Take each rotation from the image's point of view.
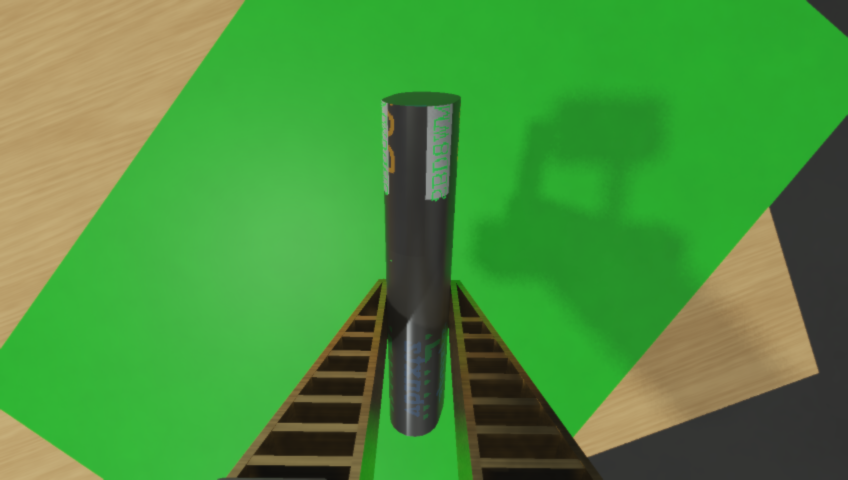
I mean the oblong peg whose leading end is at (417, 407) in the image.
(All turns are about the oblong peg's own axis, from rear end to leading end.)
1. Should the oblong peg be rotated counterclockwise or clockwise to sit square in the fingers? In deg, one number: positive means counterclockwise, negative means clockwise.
17

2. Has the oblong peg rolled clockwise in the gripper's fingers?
Yes

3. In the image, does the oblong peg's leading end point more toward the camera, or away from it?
Away
